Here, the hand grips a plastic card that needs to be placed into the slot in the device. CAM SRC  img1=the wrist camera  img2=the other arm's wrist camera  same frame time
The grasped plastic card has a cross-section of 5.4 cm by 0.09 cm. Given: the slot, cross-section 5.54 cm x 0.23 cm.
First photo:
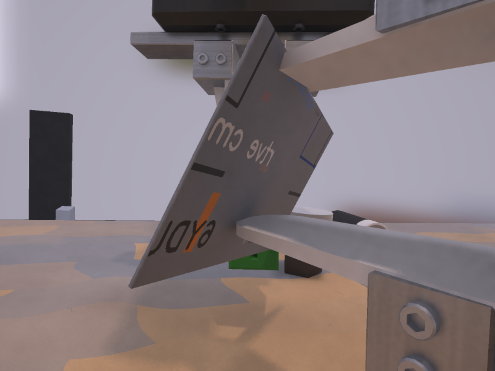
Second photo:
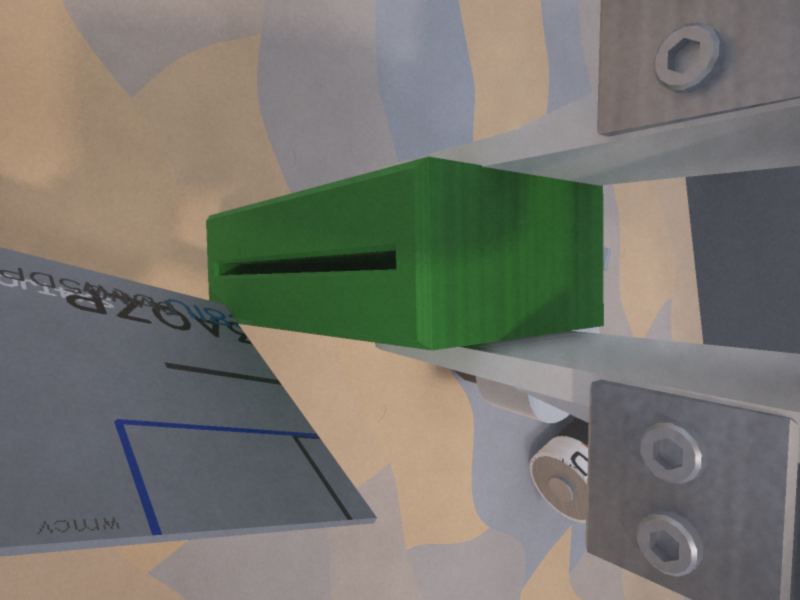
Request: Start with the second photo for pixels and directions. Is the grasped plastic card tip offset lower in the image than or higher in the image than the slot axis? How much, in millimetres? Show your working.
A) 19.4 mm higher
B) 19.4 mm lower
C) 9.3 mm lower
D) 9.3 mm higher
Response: Tip at [284, 390], slot at [281, 266]
Gap along the axis ≈ 0.6 mm
Pushed straight in, it lands at [287, 390]
Its miss has a component of 124.1 px down in the image
Scale that way ≈ 6.4 px/mm
Offset = 124.1 / 6.4 = 19.4 mm
Answer: B
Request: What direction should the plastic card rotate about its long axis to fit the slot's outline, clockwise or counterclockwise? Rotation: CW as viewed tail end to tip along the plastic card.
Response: Counterclockwise
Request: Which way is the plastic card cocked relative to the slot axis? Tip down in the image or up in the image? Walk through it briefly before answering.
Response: Tip at [284, 390]
30 mm back along its center line: [76, 361]
If it were straight, that would be at [59, 428]
The difference has a component of 66.8 px up in the image
At about 8.43 px/mm, that's 66.8 / 8.43 = 7.9 mm
Its tail end leans asin(7.9 / 30) = 15° that way, so its tip points down in the image
Answer: Down
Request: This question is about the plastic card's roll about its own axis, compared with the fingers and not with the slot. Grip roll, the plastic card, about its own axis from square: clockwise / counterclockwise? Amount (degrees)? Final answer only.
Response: Clockwise, 26°
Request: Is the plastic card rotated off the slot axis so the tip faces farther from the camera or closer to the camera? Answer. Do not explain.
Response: Farther
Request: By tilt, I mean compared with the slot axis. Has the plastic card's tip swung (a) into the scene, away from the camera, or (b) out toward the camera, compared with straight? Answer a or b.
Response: a
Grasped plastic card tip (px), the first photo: [301, 191]
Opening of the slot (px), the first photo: [254, 192]
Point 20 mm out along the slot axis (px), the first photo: [250, 196]
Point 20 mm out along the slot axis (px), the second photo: [144, 267]
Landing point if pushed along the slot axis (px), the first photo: [301, 191]
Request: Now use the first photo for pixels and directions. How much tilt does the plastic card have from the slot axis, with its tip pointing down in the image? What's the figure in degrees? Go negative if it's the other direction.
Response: 8
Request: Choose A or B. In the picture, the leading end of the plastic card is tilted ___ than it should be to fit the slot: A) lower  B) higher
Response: A
